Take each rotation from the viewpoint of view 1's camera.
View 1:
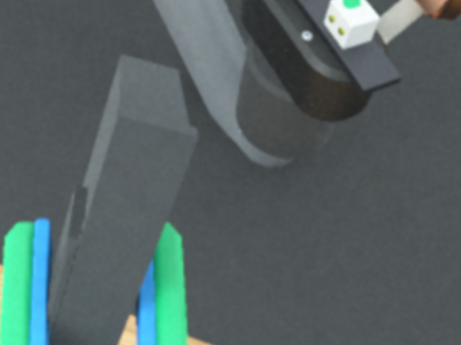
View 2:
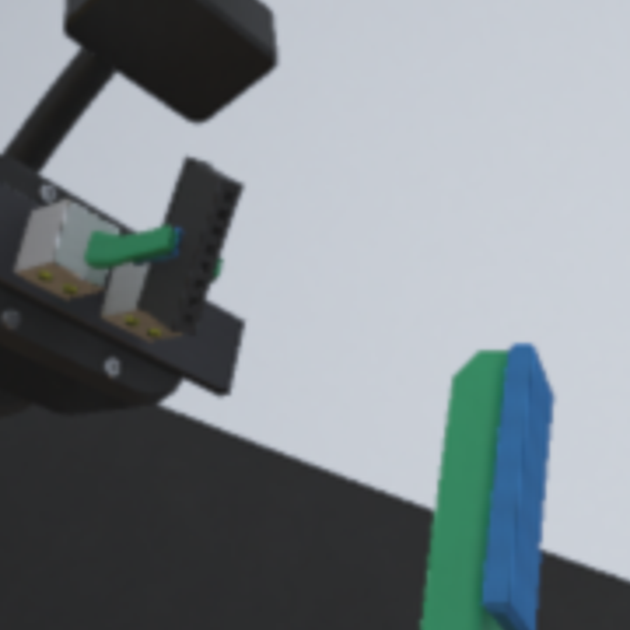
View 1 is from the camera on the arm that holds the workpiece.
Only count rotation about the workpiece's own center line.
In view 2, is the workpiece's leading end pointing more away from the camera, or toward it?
Toward
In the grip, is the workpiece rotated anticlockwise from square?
No
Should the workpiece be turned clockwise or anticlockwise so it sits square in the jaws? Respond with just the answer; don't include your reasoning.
Anticlockwise
